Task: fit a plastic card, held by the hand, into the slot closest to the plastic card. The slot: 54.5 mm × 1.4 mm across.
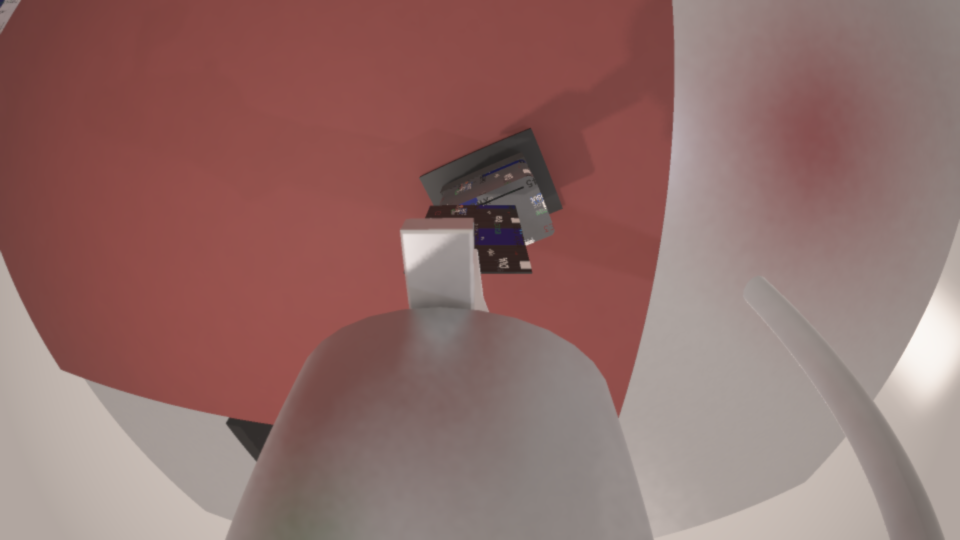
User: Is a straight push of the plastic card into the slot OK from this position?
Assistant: No. Twist the plastic card 24° anticlockwise, as seen from its back end. Shift the plastic card 8.4 mm to the right and 1.9 mm further from the camera. Then slide it straight in.
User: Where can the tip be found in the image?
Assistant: (472,205)
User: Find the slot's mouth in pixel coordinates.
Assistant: (485,202)
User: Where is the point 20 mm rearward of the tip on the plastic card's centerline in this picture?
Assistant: (471,216)
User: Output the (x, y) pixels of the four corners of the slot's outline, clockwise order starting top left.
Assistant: (449,217), (522,186), (522,188), (450,218)
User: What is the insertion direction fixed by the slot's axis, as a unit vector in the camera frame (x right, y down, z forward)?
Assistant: [0.01, -0.49, 0.87]
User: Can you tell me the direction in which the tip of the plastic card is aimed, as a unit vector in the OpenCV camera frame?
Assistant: [0.01, -0.49, 0.87]
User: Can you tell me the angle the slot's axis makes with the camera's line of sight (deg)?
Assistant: 18°
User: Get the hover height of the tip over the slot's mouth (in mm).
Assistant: 11.9 mm
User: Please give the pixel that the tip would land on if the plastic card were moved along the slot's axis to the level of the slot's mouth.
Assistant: (473,199)
